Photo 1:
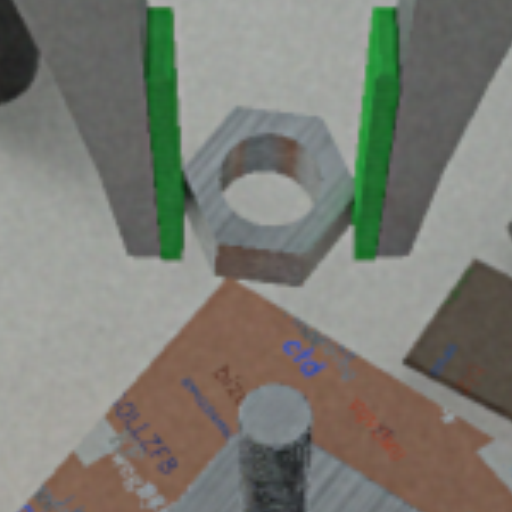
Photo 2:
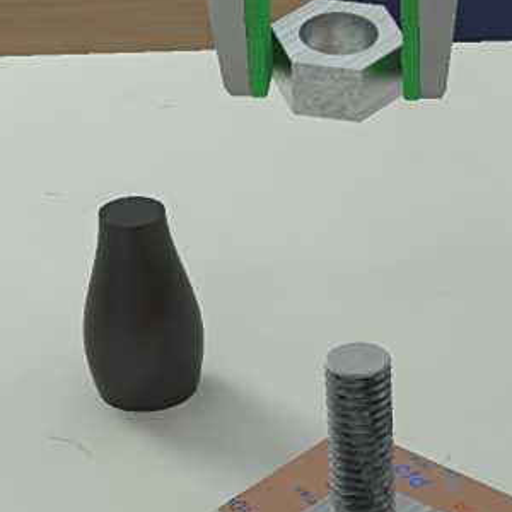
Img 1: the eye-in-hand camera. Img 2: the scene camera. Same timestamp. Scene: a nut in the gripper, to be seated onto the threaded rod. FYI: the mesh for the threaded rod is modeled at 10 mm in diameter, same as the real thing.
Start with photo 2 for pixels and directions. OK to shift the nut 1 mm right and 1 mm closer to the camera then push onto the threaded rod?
No. Swing the nut's top 2° left and 10° farther from the camera, pivoting on its lower end. Then make that move, and guide it straight on.
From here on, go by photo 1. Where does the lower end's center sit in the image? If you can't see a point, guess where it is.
(265, 215)
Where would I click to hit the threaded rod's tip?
(275, 414)
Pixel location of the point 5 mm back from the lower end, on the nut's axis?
(268, 194)
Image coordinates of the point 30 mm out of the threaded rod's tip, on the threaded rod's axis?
(277, 285)
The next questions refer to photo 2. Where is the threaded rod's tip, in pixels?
(357, 357)
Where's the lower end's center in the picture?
(338, 86)
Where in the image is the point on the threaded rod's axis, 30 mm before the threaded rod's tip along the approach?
(350, 171)
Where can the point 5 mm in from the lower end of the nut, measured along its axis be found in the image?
(338, 55)
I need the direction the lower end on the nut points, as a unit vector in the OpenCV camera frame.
[-0.03, 0.75, 0.66]
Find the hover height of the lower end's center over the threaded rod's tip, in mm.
42 mm
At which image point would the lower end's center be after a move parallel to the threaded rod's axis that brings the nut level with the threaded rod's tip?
(348, 354)
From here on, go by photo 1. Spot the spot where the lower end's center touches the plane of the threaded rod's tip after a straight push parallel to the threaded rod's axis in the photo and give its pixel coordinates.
(265, 409)
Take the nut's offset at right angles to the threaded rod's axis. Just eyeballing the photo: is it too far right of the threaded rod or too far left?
It's too far left.
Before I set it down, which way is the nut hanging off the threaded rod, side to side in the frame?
Left
